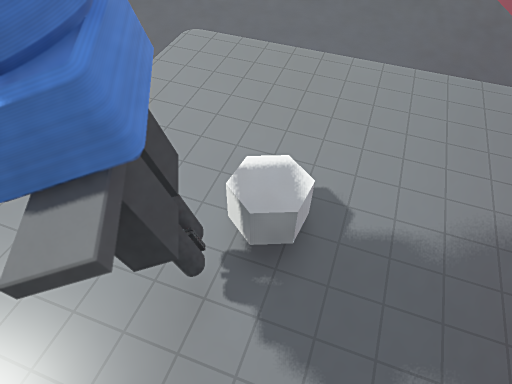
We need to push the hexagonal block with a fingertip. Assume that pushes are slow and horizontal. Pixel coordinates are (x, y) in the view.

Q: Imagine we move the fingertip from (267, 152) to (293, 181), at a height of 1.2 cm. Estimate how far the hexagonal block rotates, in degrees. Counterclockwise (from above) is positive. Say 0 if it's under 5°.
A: -32
